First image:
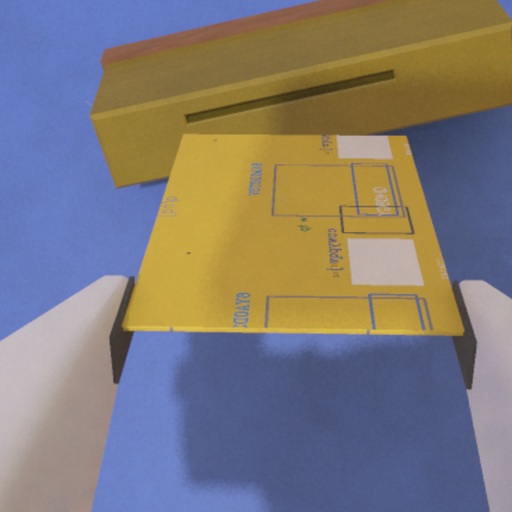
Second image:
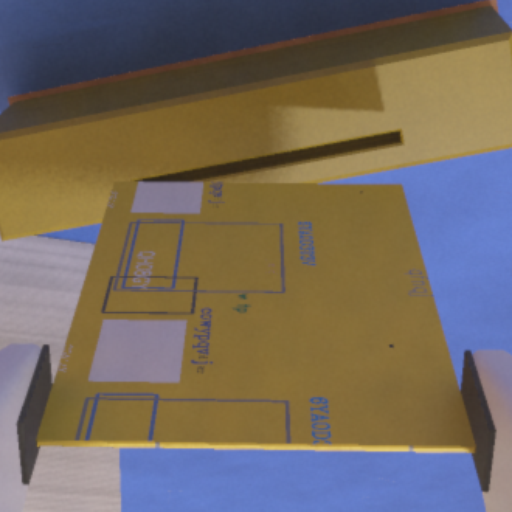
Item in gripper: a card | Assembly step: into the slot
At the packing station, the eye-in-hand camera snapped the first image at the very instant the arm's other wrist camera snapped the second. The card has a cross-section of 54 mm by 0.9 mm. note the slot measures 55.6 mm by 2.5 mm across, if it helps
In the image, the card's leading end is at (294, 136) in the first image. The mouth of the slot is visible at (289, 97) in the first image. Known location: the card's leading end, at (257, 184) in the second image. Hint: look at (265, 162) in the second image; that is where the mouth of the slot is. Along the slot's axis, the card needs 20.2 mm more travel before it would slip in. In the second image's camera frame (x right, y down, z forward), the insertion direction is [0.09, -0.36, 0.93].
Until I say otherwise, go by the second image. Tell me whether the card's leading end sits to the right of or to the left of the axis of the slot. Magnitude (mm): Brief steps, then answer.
Tip at (257, 184), slot at (265, 162)
Gap along the axis ≈ 20.2 mm
Pushed straight in, it lands at (263, 156)
Its miss has a component of 2.6 px to the left
Scale that way ≈ 4.9 px/mm
Offset = 2.6 / 4.9 = 0.5 mm
So: 0.5 mm left
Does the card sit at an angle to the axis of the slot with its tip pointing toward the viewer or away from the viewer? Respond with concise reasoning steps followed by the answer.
If it were straight, the card would be seen about 17° from end-on
It's seen about 22° from end-on
Its tail end leans 22 - 17 = 5° away from the viewer, so its tip points toward the viewer
So: Toward
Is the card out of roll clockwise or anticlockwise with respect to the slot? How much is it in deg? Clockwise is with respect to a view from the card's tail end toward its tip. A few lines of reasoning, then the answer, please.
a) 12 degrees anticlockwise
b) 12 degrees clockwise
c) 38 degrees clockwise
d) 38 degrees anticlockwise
Across its tip, its midline runs from (121, 183) to (394, 186)
Matched to the slot, that would run from (126, 210) to (393, 158)
So it's rolled about 12° clockwise
So: b
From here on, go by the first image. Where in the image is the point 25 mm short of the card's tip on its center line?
(293, 177)
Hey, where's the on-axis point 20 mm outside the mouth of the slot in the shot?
(293, 131)
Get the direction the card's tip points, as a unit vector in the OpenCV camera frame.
[0.03, -0.45, 0.89]
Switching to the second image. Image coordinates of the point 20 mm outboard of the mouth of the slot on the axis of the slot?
(259, 190)
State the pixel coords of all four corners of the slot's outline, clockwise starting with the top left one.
(133, 181), (399, 131), (401, 143), (135, 192)
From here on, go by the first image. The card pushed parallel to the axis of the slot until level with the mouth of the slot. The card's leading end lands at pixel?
(290, 102)
